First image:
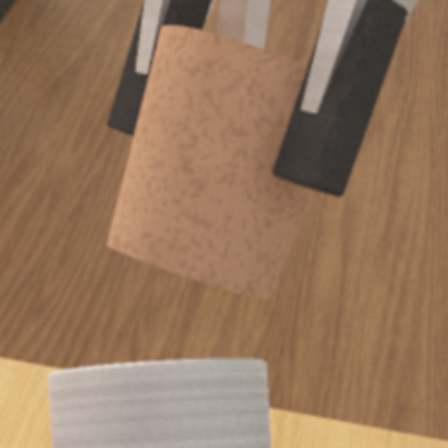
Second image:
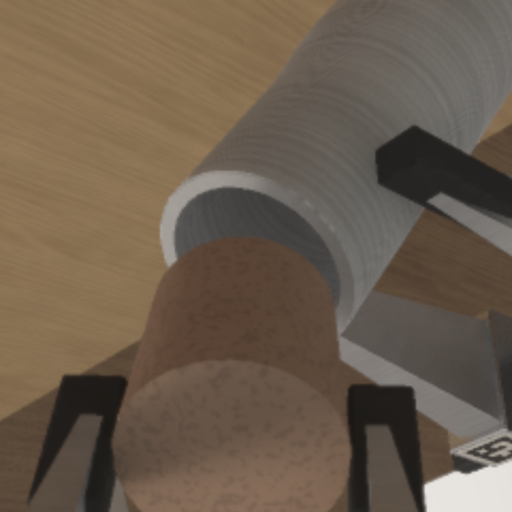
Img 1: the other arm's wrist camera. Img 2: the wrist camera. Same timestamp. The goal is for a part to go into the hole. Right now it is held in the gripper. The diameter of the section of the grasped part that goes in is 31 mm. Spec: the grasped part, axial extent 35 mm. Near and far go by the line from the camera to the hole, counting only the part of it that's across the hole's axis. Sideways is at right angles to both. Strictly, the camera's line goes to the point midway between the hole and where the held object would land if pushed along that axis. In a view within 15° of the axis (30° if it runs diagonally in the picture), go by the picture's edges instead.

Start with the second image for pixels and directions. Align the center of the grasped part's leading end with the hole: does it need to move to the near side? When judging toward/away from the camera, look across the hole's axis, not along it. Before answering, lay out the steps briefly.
The second image: leading end at (243, 316), hole at (255, 267)
The first image: leading end at (188, 271), hole at (157, 368)
Let g be the gap along the axis, d the offset away from the second image's camera, and s the offset to the right in the second image
s ≈ 3.5 mm
In the second image it looks 7.3 mm out along the axis: 0.71 g + 0.7 d - 0.01 s = 7.3
In the first image it looks 6.4 mm across the axis (right is positive): -0.97 d + 0.24 s = 6.4
Solving: g = 16.0 mm, d = -5.7 mm
Final answer: No
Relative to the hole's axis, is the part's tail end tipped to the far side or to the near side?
Near side
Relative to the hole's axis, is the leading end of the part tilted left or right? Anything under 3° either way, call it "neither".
Left
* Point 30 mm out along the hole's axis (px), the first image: (145, 193)
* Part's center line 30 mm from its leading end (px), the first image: (246, 95)
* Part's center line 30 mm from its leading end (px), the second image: (233, 433)
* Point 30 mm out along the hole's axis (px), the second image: (170, 376)
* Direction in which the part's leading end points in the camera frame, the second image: [0.04, -0.59, 0.81]
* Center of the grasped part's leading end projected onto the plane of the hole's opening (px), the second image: (286, 260)
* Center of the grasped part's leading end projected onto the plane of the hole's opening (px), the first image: (194, 365)
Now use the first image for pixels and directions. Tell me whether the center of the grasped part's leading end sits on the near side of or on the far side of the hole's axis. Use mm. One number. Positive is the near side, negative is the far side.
1.9
